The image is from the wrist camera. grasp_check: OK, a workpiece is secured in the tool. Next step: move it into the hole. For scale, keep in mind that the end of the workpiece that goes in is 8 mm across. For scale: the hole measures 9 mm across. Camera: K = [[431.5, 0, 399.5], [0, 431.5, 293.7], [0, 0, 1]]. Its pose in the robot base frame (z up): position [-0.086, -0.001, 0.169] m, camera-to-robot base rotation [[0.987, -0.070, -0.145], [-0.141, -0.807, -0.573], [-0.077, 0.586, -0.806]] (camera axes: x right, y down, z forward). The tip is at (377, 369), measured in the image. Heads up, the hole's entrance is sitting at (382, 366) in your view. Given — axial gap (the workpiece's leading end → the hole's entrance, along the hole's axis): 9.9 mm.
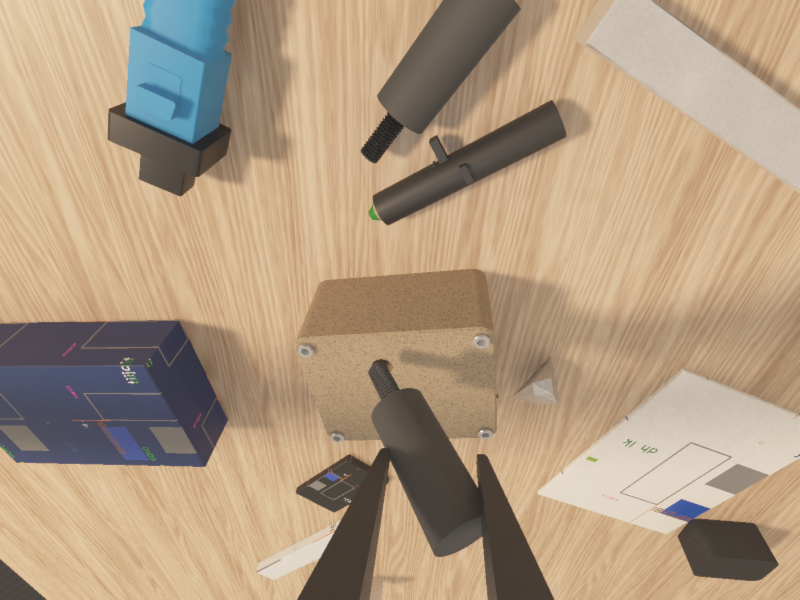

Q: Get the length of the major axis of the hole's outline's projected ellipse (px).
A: 21 px

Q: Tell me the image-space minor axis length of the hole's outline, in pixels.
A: 15 px

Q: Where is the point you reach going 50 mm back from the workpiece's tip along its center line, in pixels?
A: (438, 485)

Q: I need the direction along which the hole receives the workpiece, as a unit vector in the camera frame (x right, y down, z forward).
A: [0.08, -0.59, 0.81]

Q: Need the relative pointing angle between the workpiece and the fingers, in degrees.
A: 36°

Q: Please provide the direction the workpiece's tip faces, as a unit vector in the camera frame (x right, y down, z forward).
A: [-0.41, -0.59, 0.70]

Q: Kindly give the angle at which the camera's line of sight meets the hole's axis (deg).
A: 46°

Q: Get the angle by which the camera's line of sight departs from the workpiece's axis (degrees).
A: 53°

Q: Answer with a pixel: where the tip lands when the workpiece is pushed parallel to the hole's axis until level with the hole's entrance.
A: (380, 351)

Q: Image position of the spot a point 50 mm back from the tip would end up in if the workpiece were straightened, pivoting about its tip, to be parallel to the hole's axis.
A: (356, 493)

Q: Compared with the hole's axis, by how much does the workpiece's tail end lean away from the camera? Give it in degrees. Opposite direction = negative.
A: 0

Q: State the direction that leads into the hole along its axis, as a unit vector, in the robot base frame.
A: [0.00, 0.00, -1.00]

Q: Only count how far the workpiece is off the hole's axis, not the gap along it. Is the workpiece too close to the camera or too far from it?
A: Too close

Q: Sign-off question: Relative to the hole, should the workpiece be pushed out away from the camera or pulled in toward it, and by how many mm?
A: Out away from the camera, 8.5 mm

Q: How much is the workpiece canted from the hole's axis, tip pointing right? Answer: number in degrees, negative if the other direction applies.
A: -29

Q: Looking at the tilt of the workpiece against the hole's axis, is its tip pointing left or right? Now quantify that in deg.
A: left, 29°

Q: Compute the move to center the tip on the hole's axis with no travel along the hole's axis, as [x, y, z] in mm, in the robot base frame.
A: [-0.6, -8.7, 0.0]

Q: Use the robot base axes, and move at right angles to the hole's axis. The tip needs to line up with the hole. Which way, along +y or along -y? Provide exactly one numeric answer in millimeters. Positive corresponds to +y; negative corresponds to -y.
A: -8.7

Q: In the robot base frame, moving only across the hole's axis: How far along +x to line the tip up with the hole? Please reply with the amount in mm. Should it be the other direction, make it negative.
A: -0.6
